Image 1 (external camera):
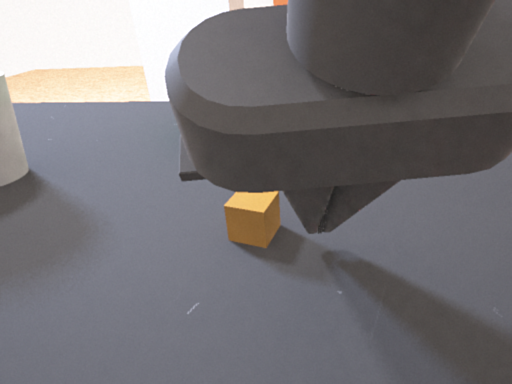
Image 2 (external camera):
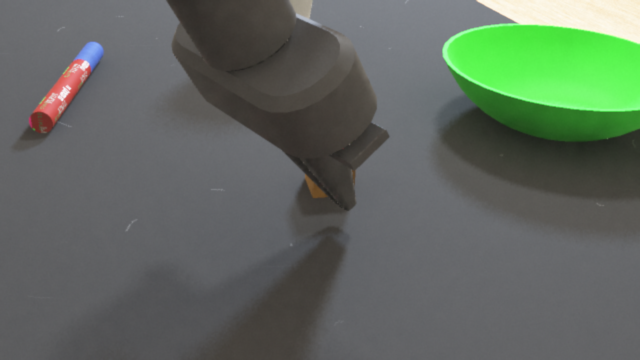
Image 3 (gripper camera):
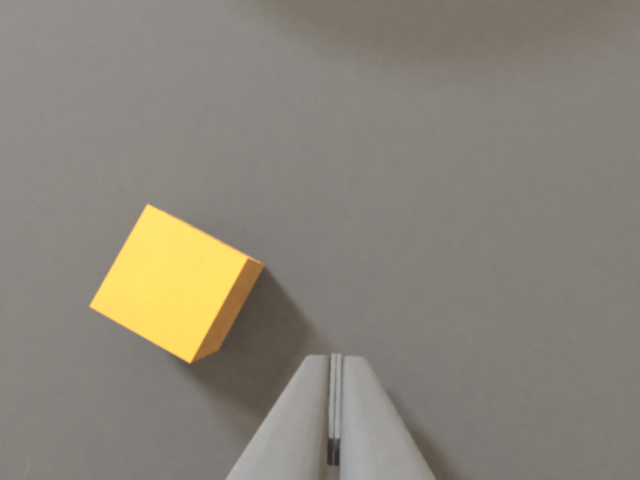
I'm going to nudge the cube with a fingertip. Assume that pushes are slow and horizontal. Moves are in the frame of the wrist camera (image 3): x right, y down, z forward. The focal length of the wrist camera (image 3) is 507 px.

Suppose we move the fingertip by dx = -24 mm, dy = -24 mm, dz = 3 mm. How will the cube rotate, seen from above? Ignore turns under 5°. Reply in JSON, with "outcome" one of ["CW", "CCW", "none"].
{"outcome": "CCW"}

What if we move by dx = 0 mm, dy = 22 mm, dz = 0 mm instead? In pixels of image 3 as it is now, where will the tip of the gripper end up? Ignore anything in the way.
(336, 458)
